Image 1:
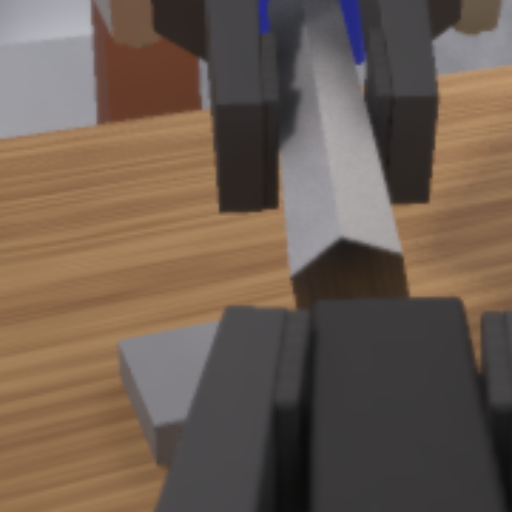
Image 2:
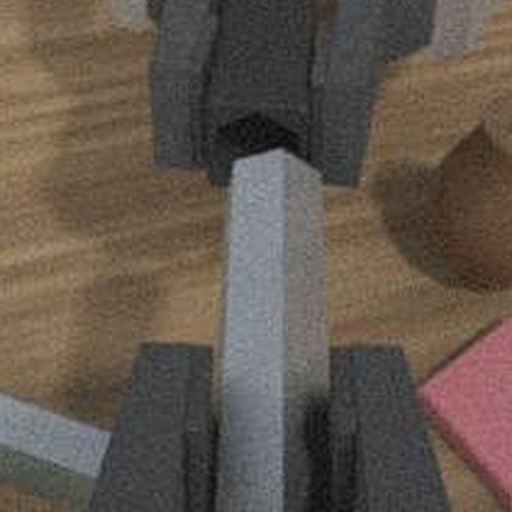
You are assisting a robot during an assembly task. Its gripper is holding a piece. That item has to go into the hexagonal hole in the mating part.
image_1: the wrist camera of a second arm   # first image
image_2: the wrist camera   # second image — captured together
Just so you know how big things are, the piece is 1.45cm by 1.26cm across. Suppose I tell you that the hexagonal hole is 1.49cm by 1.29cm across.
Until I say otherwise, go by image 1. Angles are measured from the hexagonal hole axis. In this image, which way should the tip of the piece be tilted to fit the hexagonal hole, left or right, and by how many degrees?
Left, 3.5 degrees

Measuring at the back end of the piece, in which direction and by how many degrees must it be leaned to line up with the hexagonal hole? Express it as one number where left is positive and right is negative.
-3.5°

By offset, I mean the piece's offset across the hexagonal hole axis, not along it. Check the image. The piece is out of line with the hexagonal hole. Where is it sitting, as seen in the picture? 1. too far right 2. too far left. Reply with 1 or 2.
2

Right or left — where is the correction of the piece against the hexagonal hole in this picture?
Right

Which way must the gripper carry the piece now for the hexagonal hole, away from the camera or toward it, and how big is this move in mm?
Away from the camera, 2.9 mm.

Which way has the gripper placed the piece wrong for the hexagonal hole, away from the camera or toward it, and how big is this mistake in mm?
Toward the camera, 2.9 mm.
